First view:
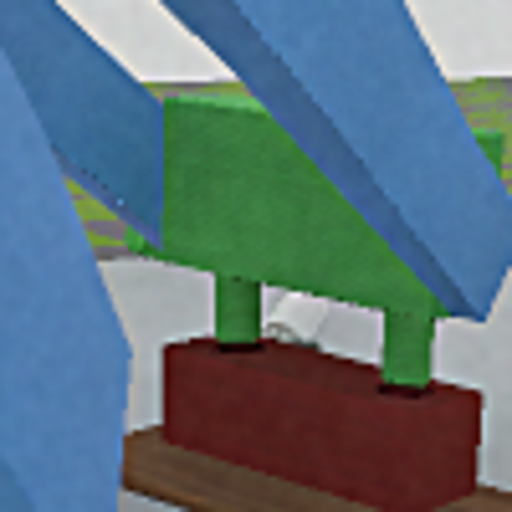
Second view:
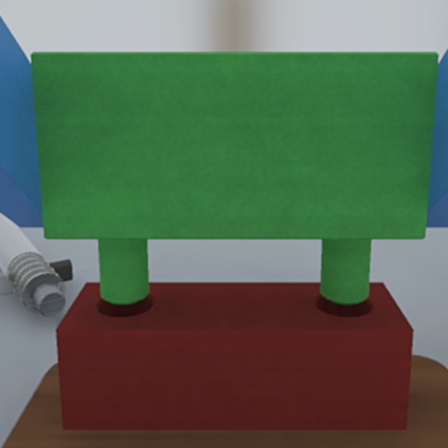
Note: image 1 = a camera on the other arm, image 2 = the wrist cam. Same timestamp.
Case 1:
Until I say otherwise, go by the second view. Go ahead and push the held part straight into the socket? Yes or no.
Yes. It's lined up and straight, so slide it straight in.
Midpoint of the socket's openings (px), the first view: [318, 367]
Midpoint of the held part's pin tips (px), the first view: [318, 359]
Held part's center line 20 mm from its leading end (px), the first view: [322, 246]
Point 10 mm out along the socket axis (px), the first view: [320, 311]
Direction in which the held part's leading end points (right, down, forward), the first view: [-0.06, 0.95, 0.30]
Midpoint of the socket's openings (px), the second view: [234, 303]
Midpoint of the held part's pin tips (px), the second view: [234, 295]
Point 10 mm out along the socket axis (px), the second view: [234, 250]
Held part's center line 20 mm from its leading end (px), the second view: [234, 186]
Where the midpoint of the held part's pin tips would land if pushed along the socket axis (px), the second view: [234, 303]
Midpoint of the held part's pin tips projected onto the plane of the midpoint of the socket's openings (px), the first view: [318, 367]
